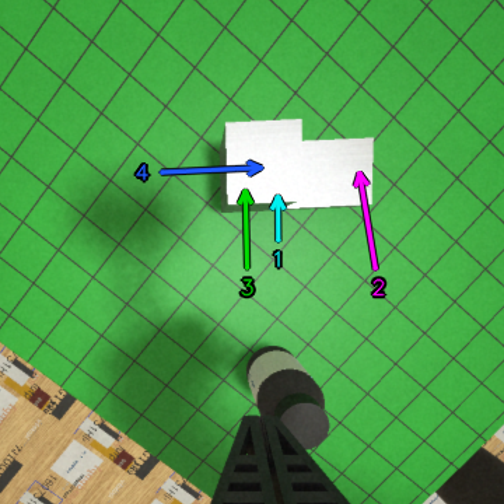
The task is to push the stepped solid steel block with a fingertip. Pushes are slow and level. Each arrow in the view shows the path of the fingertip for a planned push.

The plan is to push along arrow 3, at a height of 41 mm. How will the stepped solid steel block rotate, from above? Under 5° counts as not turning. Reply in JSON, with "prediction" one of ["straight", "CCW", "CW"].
{"prediction": "CW"}
